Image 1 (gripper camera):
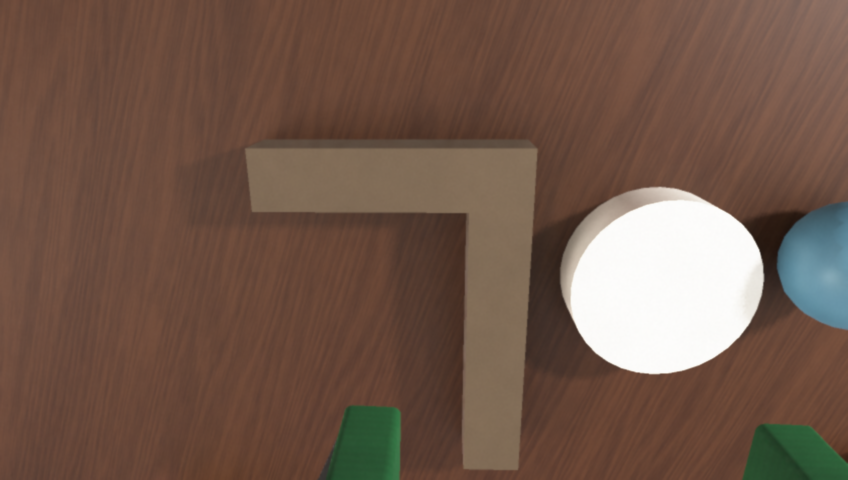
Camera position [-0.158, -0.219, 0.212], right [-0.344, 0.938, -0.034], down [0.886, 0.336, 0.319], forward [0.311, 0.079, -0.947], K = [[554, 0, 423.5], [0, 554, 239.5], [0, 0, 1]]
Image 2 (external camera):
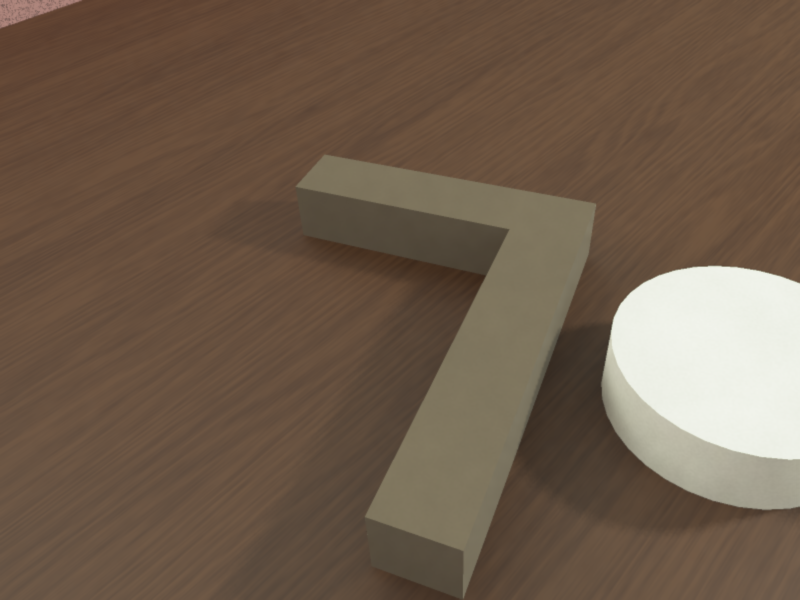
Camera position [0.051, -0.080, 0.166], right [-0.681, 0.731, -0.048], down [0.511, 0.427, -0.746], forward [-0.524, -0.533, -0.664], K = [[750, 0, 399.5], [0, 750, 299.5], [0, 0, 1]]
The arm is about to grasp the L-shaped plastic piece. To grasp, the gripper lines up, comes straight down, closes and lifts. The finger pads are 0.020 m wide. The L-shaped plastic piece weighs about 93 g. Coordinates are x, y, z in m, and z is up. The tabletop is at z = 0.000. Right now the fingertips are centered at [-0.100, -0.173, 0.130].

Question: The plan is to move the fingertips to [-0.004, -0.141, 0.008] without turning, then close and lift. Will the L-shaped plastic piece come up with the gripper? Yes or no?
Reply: Yes

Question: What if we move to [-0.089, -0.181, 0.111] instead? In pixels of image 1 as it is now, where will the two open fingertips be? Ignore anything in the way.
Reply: [358, 425] and [639, 438]

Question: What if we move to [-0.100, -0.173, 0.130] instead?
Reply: [399, 462] and [742, 478]

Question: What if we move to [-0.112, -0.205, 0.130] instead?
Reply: [247, 345] and [610, 361]

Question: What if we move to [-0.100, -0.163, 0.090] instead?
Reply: [448, 362] and [696, 373]

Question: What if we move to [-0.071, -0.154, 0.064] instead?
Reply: [442, 402] and [639, 411]
